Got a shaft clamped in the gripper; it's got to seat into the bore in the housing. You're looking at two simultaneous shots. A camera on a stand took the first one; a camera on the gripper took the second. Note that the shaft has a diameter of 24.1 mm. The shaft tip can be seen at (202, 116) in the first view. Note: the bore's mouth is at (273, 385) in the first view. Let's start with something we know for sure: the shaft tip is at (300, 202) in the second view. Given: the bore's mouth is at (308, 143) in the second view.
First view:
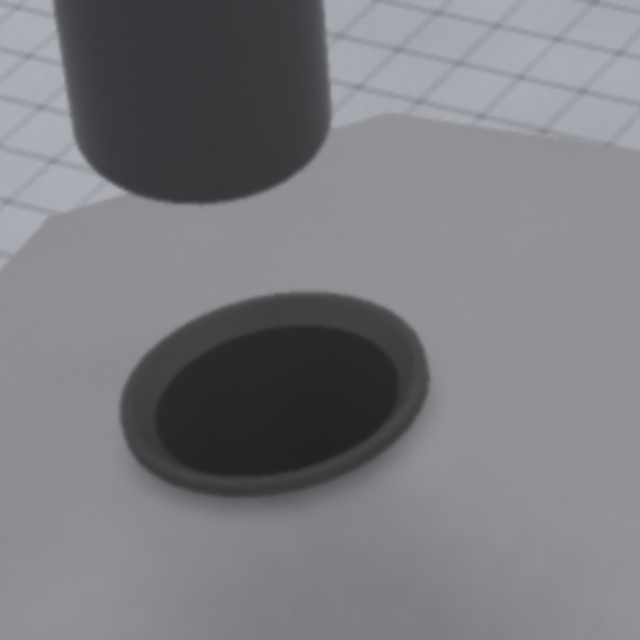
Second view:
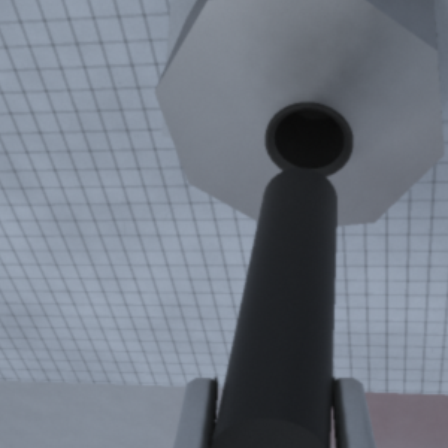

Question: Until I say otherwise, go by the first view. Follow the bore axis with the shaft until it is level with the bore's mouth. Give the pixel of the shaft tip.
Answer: (270, 385)
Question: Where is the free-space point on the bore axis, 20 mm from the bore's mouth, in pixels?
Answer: (232, 221)
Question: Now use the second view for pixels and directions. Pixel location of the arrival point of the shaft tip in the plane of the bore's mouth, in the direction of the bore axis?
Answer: (309, 144)
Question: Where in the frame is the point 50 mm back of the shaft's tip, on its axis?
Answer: (289, 291)
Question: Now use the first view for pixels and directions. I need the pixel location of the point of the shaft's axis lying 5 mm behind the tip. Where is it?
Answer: (197, 75)
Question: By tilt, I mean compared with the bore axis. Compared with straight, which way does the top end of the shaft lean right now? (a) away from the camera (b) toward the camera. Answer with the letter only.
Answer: b
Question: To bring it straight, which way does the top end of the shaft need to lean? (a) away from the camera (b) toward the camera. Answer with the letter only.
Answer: a
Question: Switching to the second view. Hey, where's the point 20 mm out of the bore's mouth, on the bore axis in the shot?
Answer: (303, 178)
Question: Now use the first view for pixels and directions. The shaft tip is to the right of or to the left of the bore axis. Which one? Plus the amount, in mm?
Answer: 0 mm
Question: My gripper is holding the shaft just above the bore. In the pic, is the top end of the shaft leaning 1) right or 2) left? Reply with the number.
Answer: 1
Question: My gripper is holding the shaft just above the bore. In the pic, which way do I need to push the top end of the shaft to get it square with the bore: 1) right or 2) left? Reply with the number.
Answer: 2
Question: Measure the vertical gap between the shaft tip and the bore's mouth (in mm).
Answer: 32 mm
